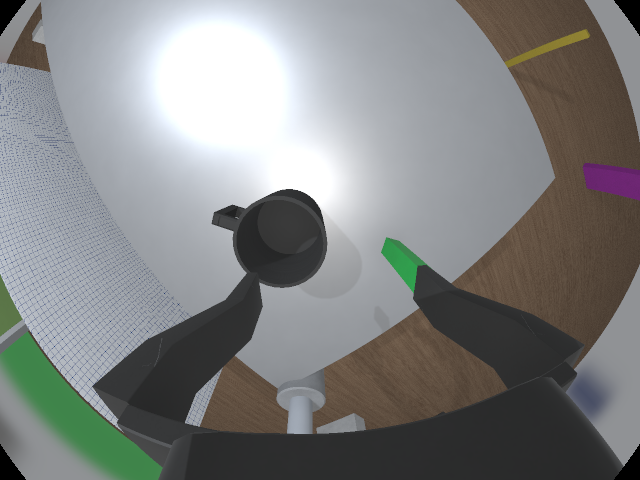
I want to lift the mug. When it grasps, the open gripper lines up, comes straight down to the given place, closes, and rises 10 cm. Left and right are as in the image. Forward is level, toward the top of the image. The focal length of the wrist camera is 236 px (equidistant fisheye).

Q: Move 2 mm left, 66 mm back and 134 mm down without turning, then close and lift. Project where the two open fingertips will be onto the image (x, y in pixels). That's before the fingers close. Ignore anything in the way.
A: (289, 285) and (355, 283)

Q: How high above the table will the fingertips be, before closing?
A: 58 mm

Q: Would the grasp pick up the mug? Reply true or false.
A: false
